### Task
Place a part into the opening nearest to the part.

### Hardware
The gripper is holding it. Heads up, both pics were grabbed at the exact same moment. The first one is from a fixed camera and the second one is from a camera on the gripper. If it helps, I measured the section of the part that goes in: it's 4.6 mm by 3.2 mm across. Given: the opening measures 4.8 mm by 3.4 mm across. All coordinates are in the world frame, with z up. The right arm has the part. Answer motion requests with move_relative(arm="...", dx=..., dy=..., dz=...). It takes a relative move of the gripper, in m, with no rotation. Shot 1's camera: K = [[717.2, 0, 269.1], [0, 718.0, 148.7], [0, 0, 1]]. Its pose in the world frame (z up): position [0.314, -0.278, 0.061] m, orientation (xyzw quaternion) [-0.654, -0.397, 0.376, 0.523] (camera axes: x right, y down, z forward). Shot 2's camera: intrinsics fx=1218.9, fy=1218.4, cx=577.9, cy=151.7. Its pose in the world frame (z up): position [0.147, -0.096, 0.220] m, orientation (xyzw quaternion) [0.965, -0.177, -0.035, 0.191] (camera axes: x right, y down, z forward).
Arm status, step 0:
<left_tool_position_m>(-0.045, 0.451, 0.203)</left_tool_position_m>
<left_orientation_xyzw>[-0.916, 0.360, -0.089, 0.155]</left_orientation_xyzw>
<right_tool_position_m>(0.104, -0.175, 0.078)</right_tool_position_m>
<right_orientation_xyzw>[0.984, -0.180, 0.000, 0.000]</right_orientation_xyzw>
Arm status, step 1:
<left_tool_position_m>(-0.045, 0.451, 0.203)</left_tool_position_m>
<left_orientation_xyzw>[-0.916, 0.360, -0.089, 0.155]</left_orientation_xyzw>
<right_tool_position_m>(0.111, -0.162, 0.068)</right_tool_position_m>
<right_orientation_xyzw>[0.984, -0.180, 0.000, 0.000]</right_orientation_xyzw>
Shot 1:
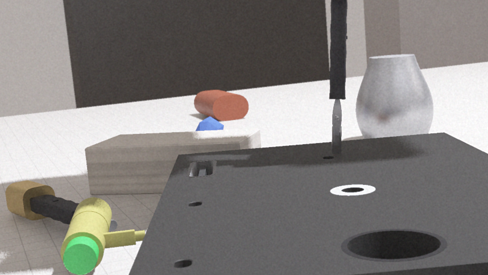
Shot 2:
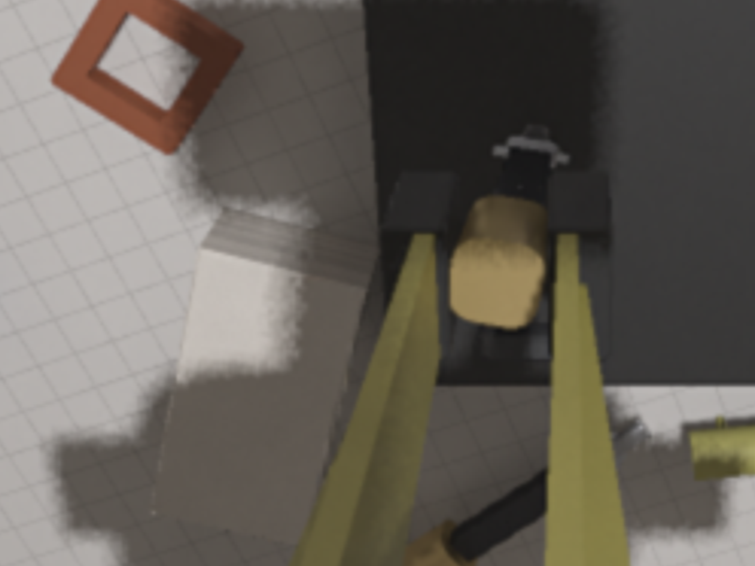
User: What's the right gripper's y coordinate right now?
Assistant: -0.162
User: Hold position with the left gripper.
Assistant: move_relative(arm="left", dx=0.000, dy=0.000, dz=0.000)
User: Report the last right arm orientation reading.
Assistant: [0.984, -0.180, 0.000, 0.000]
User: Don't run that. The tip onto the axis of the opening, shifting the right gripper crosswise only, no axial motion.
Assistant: move_relative(arm="right", dx=0.000, dy=-0.003, dz=0.000)
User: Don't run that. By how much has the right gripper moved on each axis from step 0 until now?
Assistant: (0.007, 0.013, -0.010)
